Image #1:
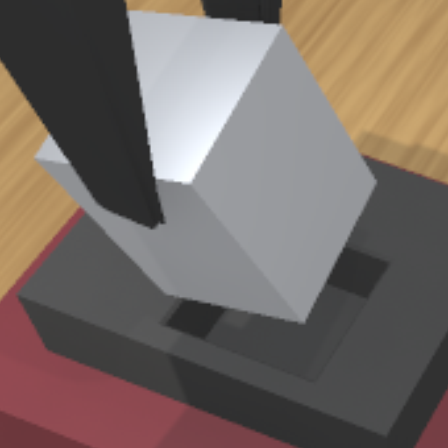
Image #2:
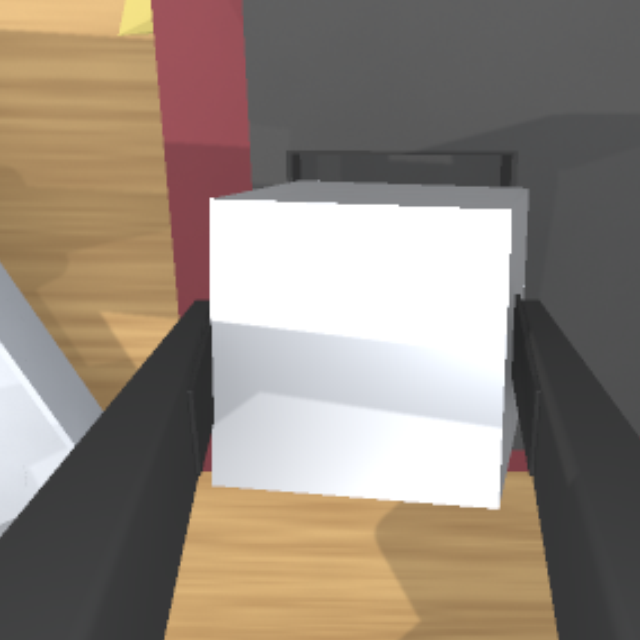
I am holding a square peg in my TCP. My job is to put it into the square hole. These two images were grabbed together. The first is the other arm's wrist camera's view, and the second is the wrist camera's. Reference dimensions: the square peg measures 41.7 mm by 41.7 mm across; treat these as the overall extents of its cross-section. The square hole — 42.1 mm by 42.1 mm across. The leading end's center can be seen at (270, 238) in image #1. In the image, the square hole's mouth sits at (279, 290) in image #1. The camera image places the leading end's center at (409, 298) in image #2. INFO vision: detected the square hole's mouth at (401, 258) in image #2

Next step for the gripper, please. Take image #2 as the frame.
Tilt the square peg's tail end 9° right and 16° to the far side, pivoting on its leading end. Move the square peg 1 mm left. Then push it straight in.
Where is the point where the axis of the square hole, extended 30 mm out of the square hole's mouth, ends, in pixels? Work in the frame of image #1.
(259, 208)
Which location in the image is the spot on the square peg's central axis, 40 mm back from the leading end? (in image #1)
(182, 123)
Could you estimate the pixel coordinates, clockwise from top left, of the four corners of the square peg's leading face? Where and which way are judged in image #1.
(241, 161), (376, 182), (303, 323), (165, 294)
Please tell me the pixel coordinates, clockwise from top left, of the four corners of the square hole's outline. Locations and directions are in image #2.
(291, 155), (512, 156), (502, 352), (298, 352)
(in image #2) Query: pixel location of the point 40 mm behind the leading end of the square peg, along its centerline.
(367, 341)
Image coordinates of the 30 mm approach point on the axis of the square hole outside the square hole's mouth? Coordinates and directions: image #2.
(402, 324)
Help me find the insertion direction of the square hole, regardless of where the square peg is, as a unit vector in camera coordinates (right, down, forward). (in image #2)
[0.00, -0.43, 0.90]
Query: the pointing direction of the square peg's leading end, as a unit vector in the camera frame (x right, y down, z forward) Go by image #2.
[0.17, -0.17, 0.97]
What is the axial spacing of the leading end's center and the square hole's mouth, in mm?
19 mm
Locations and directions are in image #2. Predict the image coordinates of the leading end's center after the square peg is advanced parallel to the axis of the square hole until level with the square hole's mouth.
(407, 259)
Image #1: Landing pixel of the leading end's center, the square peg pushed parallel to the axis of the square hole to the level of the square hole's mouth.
(282, 287)
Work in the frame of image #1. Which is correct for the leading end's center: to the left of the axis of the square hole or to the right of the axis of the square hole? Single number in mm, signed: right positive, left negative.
1
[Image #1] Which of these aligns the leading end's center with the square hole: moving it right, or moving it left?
left
